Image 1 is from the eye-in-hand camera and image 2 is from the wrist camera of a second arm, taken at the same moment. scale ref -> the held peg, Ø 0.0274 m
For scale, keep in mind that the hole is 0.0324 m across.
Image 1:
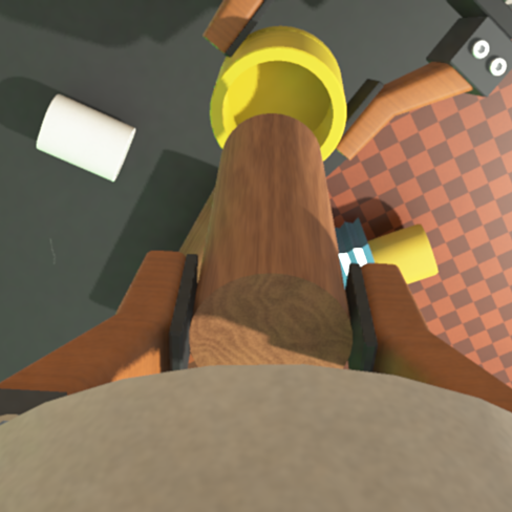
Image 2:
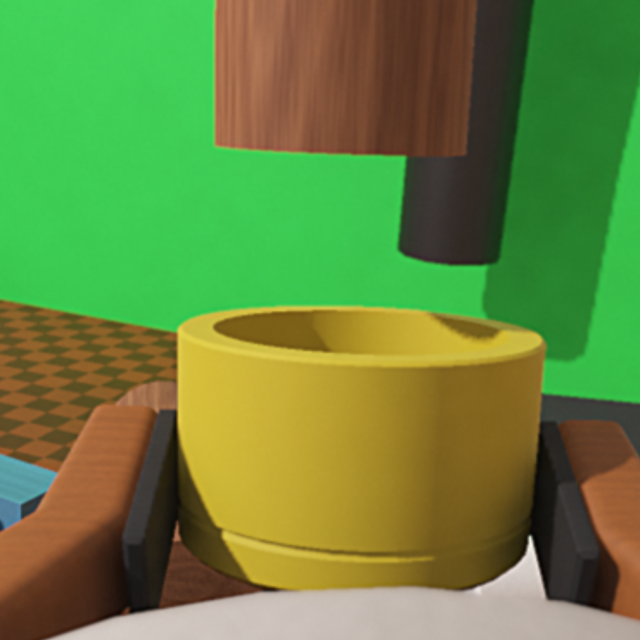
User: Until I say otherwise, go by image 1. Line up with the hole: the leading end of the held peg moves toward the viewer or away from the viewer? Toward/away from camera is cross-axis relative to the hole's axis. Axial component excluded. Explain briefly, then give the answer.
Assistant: Image 1: tip at (271, 162), hole at (277, 116)
Image 2: tip at (340, 149), hole at (361, 329)
Let g be the gap along the axis, d the offset away from image 1's camera, and s the offset to the right in image 1
s ≈ -0.7 mm
In image 1 it looks 12.3 mm out along the axis: 0.36 g + 0.93 d = 12.3
In image 2 it looks 19.5 mm out along the axis: 0.99 g + 0.11 d - 0.09 s = 19.5
Solving: g = 19.0 mm, d = 5.9 mm
=> toward
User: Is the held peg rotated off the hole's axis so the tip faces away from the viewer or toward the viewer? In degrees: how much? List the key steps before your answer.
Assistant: If it were straight, the held peg would be seen about 25° from end-on
It's seen about 22° from end-on
Its tail end leans 25 - 22 = 3° toward the viewer, so its tip points away from the viewer
=> 3 degrees away
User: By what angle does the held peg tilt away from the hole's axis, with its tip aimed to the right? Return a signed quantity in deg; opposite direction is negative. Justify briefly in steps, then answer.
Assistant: Tip at (271, 162)
50 mm back along its center line: (270, 256)
If it were straight, that would be at (262, 265)
The difference has a component of 7.6 px to the right
At about 4.86 px/mm, that's 7.6 / 4.86 = 1.6 mm
Its tail end leans asin(1.6 / 50) = 2° that way, so its tip points to the left
=> -2
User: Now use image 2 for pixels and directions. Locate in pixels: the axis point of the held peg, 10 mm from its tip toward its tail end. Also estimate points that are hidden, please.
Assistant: (343, 52)
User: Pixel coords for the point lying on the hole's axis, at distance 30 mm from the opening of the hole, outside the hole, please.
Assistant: (373, 38)
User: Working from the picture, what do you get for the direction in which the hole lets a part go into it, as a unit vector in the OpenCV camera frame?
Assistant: [-0.03, 0.97, 0.24]
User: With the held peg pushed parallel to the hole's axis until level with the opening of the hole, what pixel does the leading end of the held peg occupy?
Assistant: (334, 322)
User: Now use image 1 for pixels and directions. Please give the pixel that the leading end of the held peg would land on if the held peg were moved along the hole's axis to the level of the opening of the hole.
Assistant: (273, 135)
